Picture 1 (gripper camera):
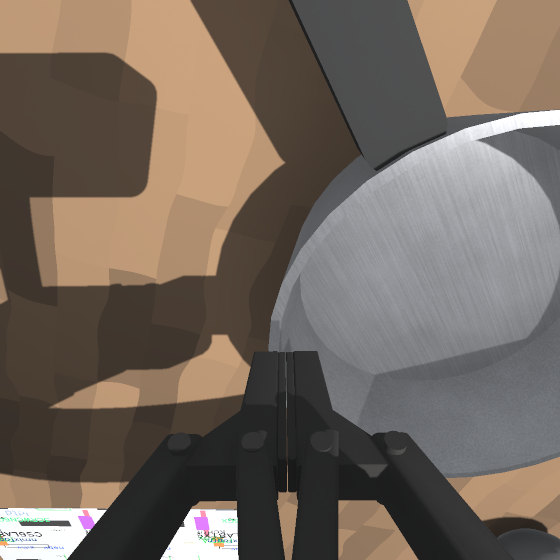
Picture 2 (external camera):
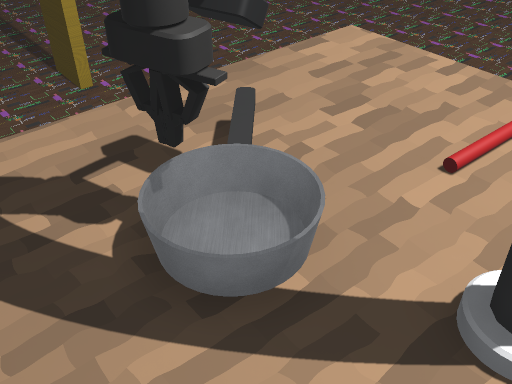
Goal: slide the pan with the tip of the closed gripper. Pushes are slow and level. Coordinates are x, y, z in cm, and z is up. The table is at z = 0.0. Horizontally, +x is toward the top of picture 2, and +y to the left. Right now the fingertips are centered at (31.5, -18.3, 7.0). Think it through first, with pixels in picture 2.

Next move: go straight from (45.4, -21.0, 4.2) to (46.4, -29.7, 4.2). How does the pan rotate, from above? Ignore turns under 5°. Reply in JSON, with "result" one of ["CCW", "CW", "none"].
Center of mass: (233, 216)
Path: (215, 97) to (292, 93)
Looking along the push, its line passes 17.9 cm left of the center of mass.
Pushing on the left turns it clockwise.
Answer: {"result": "CW"}
